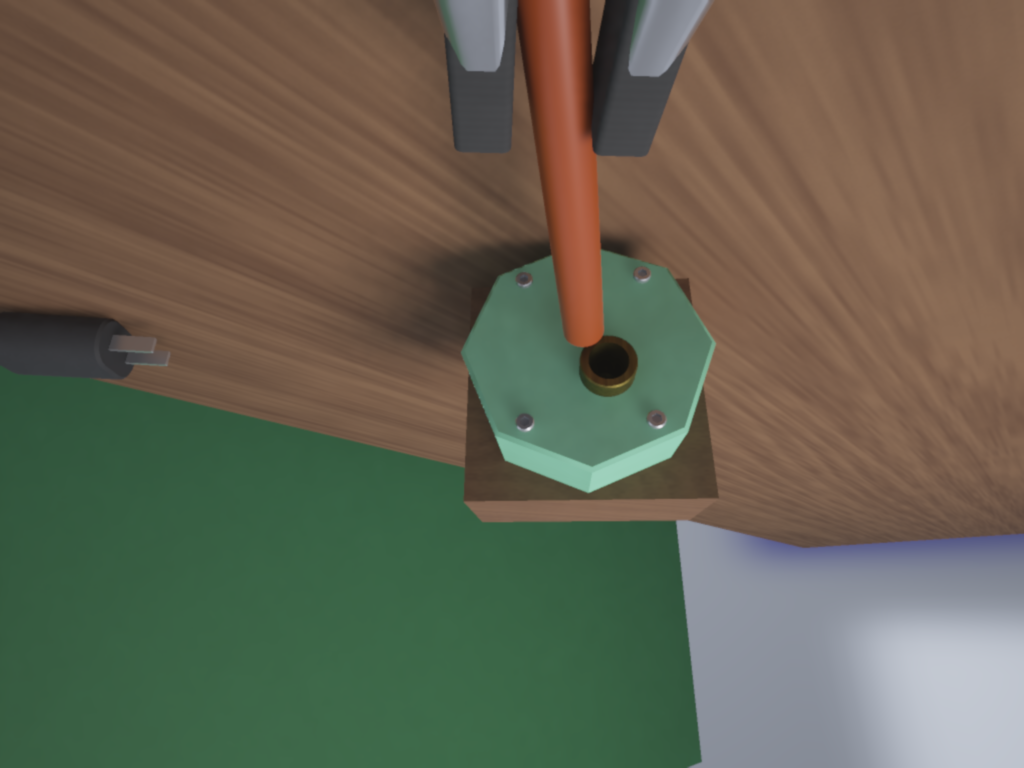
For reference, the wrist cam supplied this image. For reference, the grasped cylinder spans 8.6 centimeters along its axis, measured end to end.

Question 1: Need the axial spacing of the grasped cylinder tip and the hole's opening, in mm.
4.1 mm

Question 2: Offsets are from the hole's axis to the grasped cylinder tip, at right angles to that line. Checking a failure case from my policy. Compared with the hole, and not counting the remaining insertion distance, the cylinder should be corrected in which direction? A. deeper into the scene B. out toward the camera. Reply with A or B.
B

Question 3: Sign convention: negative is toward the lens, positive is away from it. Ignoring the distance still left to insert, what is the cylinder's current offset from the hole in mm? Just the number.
5.3

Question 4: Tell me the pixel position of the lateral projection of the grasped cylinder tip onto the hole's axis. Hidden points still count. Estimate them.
(609, 353)

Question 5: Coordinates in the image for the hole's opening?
(608, 360)

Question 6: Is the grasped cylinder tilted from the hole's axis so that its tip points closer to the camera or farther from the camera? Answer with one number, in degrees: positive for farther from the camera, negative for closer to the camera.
-7

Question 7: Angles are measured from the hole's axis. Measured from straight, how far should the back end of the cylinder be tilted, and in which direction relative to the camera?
7°, toward the camera

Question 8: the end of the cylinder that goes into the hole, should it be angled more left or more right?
left

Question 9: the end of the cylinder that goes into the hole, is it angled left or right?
right

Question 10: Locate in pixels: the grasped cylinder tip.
(583, 333)

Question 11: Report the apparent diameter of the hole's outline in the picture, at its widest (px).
41 px

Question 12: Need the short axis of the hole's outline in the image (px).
37 px

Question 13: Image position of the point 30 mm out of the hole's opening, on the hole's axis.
(618, 302)

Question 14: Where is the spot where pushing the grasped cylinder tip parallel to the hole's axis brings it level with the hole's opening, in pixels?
(583, 339)

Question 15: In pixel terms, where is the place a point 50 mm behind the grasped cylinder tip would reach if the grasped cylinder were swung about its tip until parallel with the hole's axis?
(592, 205)

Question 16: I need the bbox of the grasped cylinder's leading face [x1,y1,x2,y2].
[568, 320, 598, 345]
